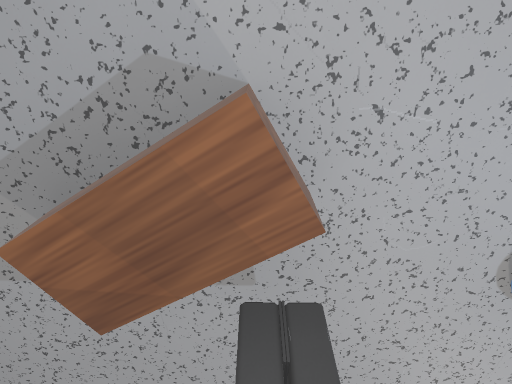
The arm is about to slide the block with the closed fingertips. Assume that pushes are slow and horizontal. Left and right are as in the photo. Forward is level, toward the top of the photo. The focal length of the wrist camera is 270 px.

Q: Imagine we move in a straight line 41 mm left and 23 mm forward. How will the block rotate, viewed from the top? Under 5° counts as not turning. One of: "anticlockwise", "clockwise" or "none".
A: clockwise
